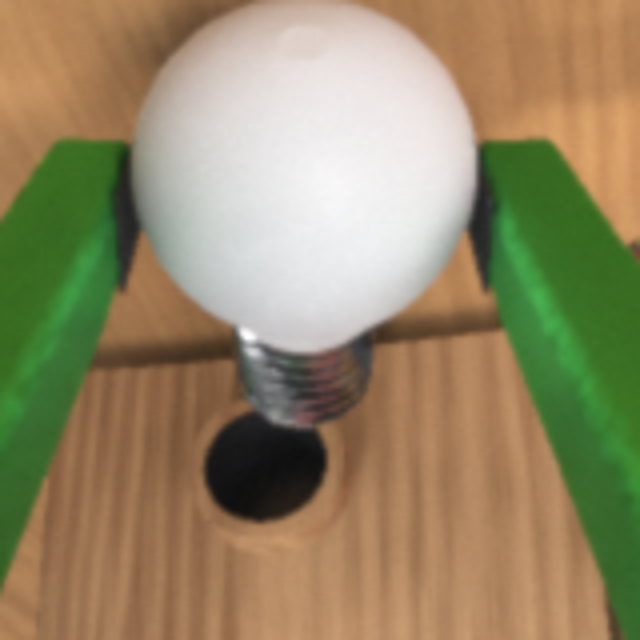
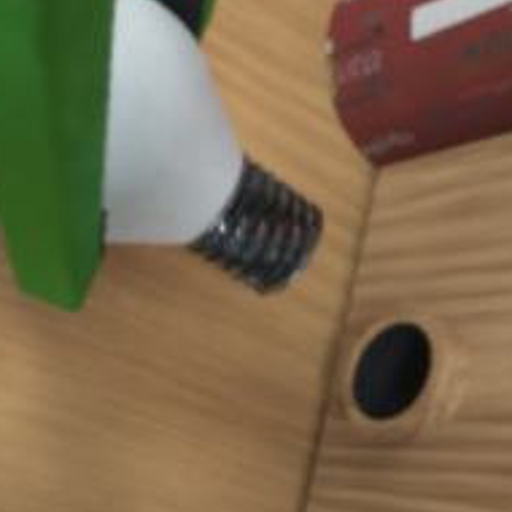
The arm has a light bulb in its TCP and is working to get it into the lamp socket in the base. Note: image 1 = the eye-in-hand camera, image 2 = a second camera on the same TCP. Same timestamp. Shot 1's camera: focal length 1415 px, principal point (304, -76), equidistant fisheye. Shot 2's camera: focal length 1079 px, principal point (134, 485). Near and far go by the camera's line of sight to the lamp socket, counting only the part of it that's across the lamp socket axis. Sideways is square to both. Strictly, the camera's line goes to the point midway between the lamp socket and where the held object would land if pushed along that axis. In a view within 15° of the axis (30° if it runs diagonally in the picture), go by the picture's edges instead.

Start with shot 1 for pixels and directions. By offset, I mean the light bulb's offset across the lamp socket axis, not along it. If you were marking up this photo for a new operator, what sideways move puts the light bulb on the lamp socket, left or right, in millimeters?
Left, 9.9 mm
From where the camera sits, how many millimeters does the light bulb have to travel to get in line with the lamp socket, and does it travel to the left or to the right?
9.9 mm, to the left
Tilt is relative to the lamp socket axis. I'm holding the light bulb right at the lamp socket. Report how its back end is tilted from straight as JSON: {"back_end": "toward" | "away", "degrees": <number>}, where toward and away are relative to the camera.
{"back_end": "away", "degrees": 2}
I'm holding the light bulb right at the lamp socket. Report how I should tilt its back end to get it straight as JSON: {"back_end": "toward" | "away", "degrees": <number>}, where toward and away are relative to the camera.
{"back_end": "toward", "degrees": 2}
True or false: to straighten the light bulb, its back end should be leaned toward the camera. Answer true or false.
true
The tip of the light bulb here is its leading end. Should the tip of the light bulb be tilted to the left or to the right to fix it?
The tip should be tilted to the right.
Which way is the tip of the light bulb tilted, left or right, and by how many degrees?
Left, 13 degrees
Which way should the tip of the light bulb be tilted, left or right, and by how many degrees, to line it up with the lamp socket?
Right, 13 degrees
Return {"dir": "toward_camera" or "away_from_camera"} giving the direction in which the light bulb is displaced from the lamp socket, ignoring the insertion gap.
{"dir": "toward_camera"}
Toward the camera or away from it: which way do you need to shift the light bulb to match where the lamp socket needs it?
Away
